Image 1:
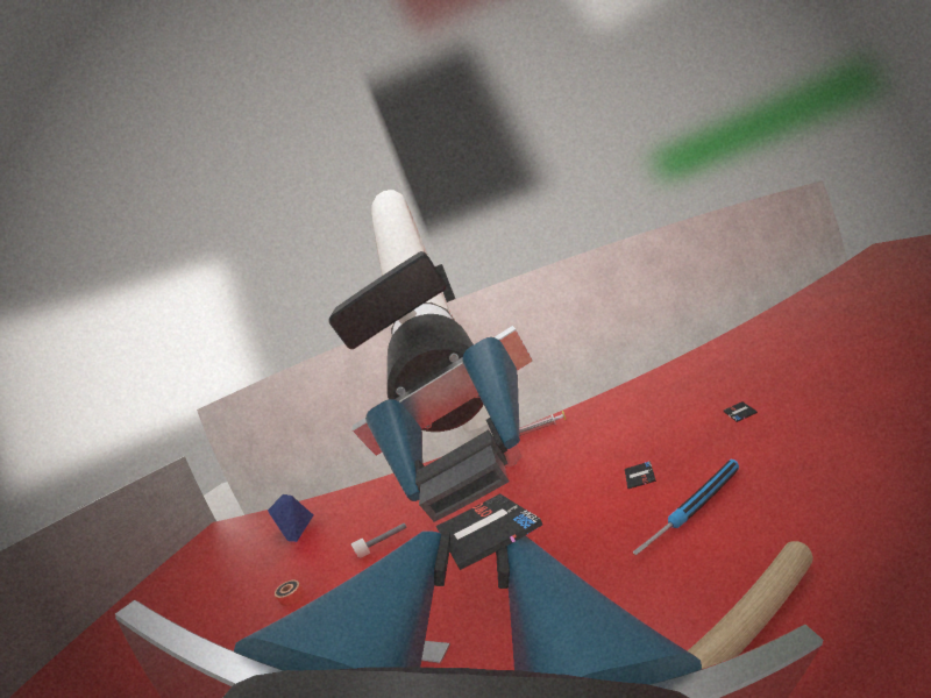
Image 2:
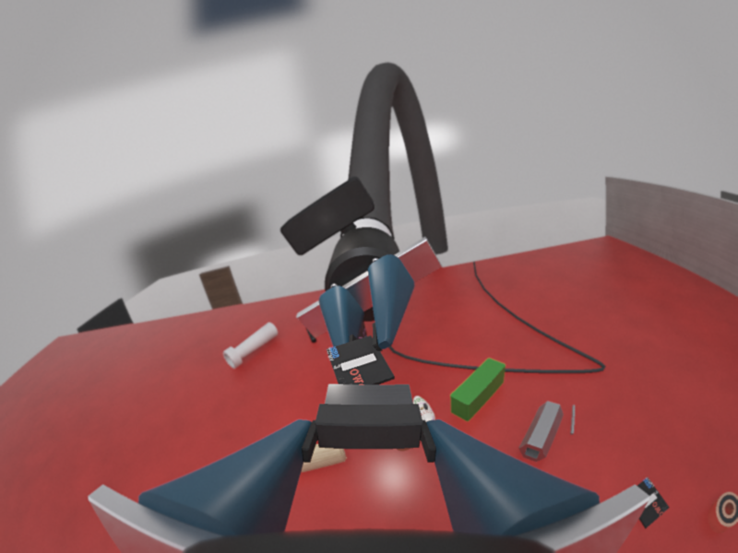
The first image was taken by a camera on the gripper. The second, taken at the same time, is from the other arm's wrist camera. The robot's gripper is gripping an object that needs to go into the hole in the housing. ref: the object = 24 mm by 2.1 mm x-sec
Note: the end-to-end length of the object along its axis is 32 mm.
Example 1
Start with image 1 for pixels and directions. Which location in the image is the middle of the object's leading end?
x=469, y=512
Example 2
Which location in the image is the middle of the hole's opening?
x=464, y=494
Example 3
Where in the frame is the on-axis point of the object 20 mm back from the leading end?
x=487, y=530
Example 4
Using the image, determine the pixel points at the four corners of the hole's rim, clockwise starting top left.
x=429, y=506, x=493, y=471, x=499, y=480, x=436, y=514
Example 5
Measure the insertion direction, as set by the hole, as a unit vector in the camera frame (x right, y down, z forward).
[-0.07, -0.17, 0.98]
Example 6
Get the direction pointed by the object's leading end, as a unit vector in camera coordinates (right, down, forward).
[-0.24, 0.16, 0.96]
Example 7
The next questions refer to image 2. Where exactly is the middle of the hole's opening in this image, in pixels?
x=369, y=394
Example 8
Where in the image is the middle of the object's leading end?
x=368, y=386
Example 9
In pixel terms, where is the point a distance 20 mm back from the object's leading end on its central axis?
x=355, y=358
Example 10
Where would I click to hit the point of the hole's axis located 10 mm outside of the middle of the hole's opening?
x=369, y=380
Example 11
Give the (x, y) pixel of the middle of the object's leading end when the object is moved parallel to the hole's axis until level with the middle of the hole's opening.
x=368, y=398
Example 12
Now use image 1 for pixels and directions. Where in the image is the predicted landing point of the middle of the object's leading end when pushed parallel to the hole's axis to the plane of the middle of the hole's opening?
x=467, y=498
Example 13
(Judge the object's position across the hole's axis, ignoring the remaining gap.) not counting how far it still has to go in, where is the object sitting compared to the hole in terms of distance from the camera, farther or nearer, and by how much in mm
farther, 2.1 mm
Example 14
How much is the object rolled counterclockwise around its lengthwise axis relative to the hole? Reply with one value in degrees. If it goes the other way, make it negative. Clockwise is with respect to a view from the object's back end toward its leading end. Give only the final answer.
-10
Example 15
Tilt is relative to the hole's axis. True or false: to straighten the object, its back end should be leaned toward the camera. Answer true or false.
false
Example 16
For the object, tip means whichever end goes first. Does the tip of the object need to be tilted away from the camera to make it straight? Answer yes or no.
no
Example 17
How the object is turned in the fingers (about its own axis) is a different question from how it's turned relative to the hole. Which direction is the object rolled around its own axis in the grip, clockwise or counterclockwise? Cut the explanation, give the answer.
Counterclockwise
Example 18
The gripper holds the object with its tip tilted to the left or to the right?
The tip is tilted to the left.
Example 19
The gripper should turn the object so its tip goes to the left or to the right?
So the tip goes to the right.
